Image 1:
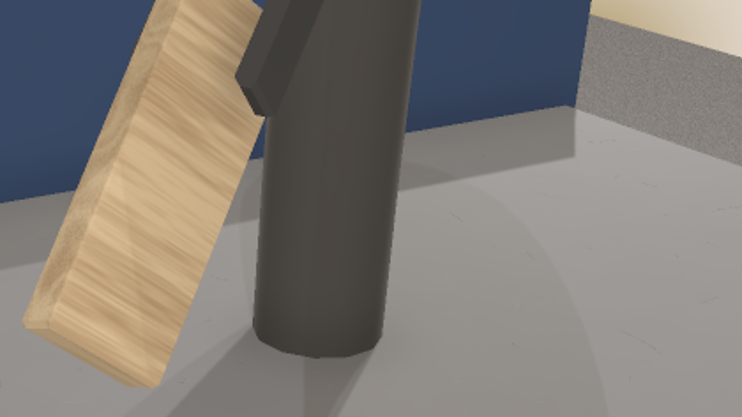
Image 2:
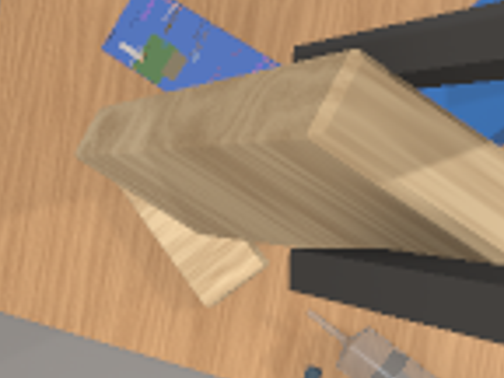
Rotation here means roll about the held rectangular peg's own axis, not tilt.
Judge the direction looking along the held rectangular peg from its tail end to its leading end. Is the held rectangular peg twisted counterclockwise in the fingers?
no
